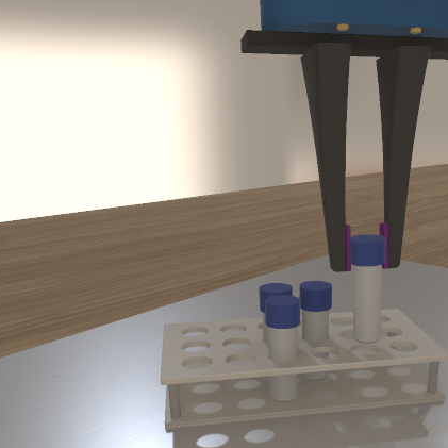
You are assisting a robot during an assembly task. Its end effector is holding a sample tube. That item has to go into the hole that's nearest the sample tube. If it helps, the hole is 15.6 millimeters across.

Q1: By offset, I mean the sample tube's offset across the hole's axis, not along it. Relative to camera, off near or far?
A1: Far
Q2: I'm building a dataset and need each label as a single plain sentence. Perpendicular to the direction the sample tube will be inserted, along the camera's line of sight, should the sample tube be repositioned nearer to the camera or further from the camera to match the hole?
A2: It should be repositioned nearer to the camera.
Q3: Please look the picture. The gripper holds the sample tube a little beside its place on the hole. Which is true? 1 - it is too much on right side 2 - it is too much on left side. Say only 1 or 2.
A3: 1
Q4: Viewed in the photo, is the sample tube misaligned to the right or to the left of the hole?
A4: Right
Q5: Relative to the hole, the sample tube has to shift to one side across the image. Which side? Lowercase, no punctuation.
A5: left
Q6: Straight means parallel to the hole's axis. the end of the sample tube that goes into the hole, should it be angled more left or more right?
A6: left
